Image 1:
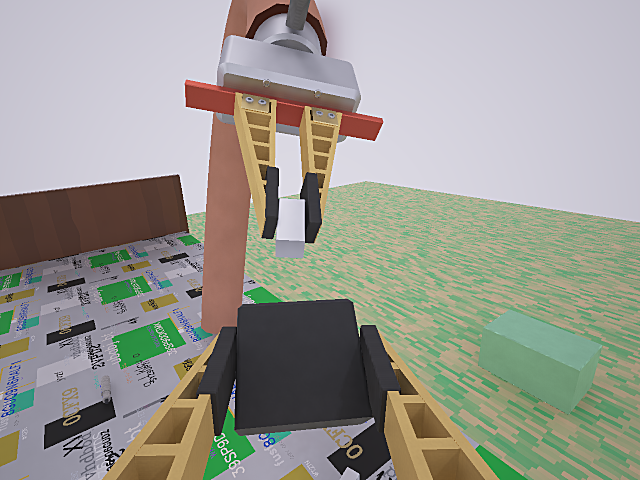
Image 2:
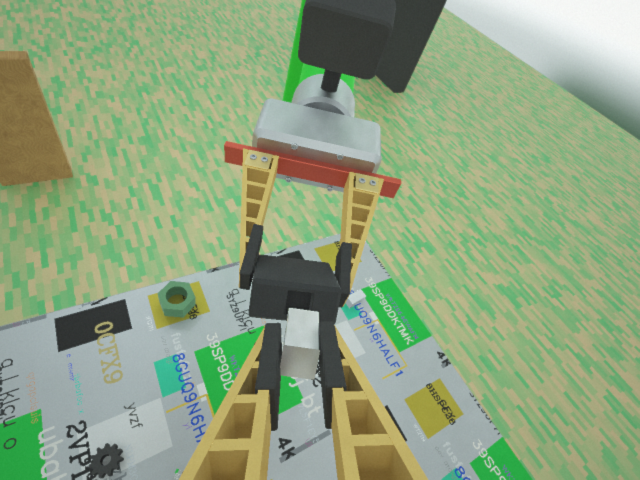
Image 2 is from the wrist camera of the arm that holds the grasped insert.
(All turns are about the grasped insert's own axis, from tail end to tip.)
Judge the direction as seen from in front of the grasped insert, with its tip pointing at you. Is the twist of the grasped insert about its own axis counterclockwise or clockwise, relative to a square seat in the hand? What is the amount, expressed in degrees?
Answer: 9 degrees counterclockwise
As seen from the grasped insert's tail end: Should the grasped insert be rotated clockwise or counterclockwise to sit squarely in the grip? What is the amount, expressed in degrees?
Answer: 9 degrees counterclockwise
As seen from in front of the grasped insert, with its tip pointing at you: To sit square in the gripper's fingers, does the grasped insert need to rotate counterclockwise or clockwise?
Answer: Clockwise
